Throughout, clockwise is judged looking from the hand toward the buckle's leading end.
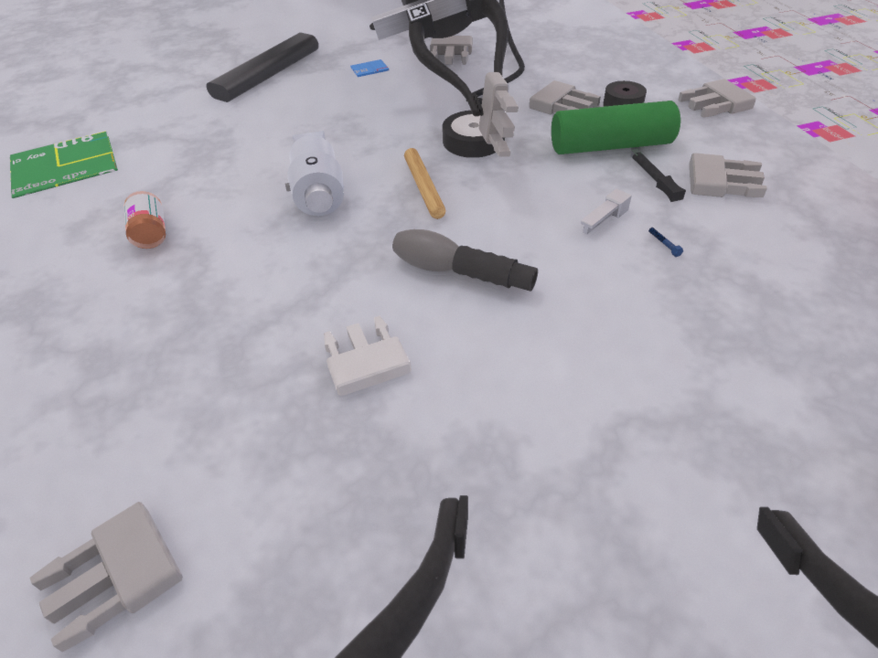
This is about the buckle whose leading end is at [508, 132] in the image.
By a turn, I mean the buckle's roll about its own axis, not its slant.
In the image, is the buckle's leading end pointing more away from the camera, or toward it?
toward
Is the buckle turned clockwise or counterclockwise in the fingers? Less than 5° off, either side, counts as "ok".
counterclockwise
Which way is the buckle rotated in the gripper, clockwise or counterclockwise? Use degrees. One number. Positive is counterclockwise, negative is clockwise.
19.6
